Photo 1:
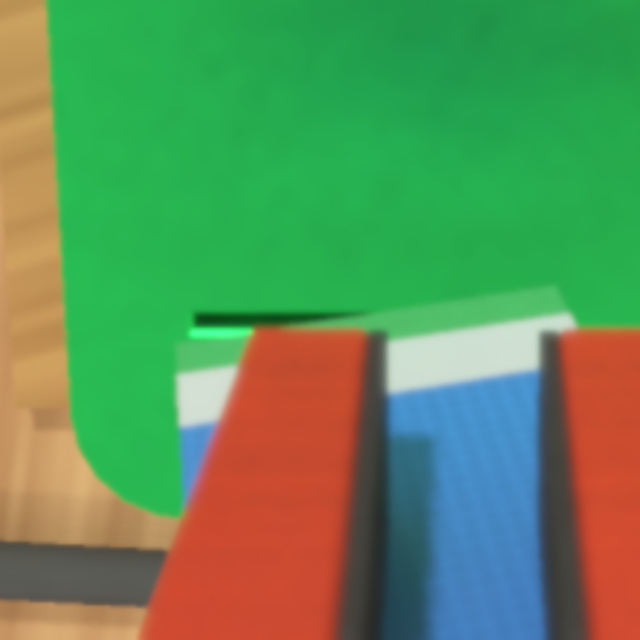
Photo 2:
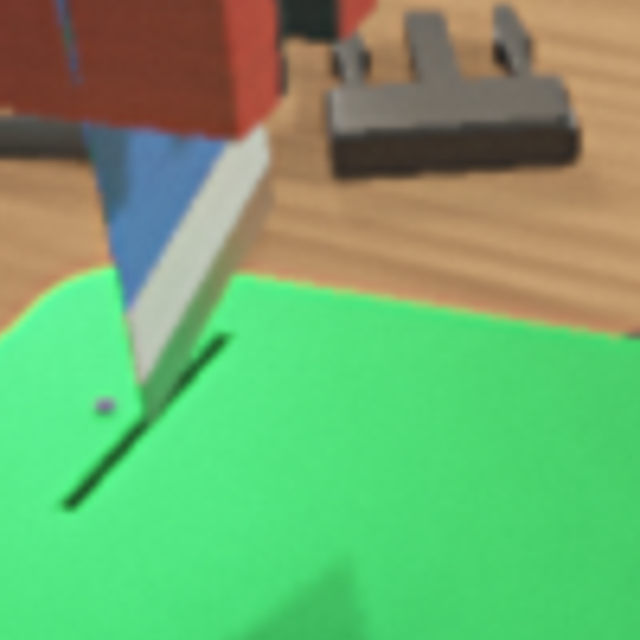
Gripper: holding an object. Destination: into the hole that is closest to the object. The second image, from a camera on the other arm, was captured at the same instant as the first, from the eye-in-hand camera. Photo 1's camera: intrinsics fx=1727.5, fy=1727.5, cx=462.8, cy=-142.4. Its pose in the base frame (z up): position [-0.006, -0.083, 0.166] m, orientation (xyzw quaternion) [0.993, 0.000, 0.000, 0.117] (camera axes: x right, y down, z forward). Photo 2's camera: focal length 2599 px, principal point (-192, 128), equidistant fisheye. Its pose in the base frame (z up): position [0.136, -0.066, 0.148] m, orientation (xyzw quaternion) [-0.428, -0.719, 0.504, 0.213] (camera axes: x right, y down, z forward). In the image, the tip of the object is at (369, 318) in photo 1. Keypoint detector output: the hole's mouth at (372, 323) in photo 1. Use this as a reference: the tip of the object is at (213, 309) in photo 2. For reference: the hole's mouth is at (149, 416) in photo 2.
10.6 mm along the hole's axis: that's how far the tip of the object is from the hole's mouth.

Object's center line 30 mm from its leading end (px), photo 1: (446, 601)
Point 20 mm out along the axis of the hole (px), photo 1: (356, 478)
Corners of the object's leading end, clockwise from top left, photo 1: (183, 342), (547, 286), (548, 294), (184, 350)
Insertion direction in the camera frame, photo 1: [0.00, -0.23, 0.97]
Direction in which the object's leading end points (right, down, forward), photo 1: [-0.19, -0.24, 0.95]
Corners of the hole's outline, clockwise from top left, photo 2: (216, 332), (232, 335), (73, 509), (56, 506)
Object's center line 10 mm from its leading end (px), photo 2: (193, 198)
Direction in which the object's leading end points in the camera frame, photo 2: [0.23, 0.82, 0.53]
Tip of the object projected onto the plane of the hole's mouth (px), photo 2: (220, 433)
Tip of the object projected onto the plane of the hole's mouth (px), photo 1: (376, 248)
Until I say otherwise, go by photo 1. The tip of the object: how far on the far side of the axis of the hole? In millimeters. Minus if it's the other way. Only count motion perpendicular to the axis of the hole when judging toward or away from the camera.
-6.2
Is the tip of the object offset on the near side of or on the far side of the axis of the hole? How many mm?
Near side, 6.2 mm
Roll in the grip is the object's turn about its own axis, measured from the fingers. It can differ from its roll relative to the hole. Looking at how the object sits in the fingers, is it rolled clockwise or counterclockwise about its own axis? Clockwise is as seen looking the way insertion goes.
Counterclockwise
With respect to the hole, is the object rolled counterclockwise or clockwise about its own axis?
Counterclockwise
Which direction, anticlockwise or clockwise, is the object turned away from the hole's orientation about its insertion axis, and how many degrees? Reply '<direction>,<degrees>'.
anticlockwise,4
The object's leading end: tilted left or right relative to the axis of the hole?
Left
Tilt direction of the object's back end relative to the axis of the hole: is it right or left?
Right
